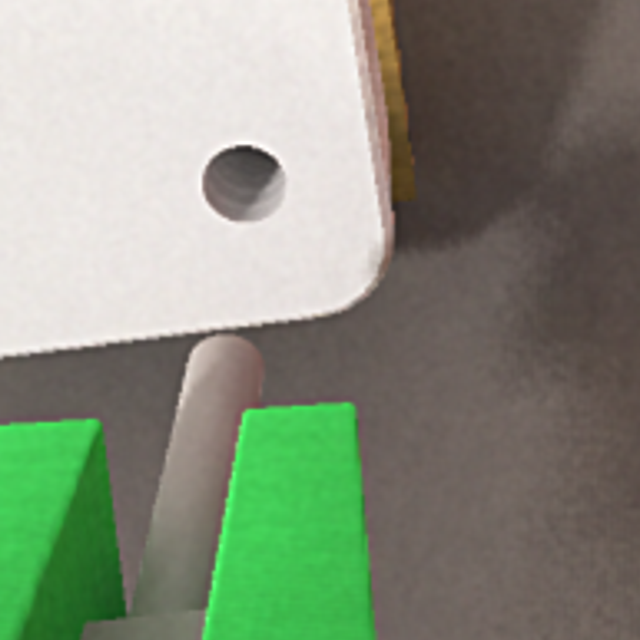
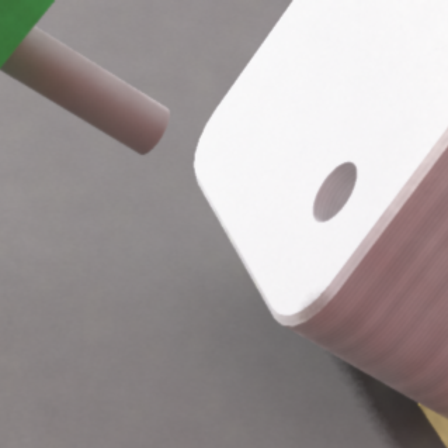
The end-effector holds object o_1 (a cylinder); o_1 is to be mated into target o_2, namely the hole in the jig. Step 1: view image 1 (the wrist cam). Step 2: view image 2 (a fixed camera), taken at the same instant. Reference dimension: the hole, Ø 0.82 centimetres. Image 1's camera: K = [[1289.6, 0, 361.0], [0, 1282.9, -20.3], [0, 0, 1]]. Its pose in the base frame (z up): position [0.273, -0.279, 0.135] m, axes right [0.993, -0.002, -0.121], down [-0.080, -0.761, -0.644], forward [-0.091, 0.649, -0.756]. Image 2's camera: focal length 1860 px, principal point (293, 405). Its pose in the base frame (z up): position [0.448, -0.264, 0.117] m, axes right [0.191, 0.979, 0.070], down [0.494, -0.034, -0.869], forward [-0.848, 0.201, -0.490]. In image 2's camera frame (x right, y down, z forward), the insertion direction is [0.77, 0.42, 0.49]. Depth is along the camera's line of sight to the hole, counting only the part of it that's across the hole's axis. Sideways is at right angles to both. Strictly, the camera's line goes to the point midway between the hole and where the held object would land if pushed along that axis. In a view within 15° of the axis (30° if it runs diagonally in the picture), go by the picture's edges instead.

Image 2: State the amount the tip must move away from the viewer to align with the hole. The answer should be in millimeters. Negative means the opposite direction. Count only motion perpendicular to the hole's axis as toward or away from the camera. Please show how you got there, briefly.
Image 2: tip at (153, 131), hole at (334, 192)
Image 1: tip at (226, 367), hole at (244, 184)
Let g be the gap along the axis, d the offset away from image 2's camera, and s the offset downward in image 2
s ≈ 5.1 mm
In image 2 it looks 21.1 mm out along the axis: 0.89 g + 0.46 d - 0.01 s = 21.1
In image 1 it looks 1.6 mm across the axis (right is positive): -0.85 d + 0.53 s = 1.6
Solving: g = 23.1 mm, d = 1.3 mm
Answer: -1.3
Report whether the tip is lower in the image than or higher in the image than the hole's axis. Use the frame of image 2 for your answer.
Lower
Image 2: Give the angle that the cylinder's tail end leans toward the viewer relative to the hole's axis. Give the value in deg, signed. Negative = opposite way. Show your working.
Tip at (153, 131)
10 mm back along its center line: (81, 87)
If it were straight, that would be at (81, 87)
The difference has a component of 0.0 px toward the viewer
At about 2.98 px/mm, that's 0.0 / 2.98 = 0.0 mm
Its tail end leans asin(0.0 / 10) = 0° that way
Answer: 0
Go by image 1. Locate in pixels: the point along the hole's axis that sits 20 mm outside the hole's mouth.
(222, 290)
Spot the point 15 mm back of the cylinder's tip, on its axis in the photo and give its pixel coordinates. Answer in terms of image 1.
(203, 491)
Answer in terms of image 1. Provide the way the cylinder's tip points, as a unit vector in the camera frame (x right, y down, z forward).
[0.00, -0.28, 0.96]
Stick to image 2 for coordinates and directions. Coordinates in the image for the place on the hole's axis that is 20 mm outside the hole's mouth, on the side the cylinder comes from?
(201, 108)
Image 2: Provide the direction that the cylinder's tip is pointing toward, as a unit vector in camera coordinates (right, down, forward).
[0.77, 0.42, 0.49]
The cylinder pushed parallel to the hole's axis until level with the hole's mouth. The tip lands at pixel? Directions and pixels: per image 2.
(308, 225)
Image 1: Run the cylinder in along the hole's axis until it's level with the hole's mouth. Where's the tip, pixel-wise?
(250, 233)
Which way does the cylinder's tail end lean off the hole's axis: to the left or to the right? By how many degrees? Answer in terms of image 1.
0°
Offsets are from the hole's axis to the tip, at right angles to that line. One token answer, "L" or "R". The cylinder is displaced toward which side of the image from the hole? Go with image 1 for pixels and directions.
R
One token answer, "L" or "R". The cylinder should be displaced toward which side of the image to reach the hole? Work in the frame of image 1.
L
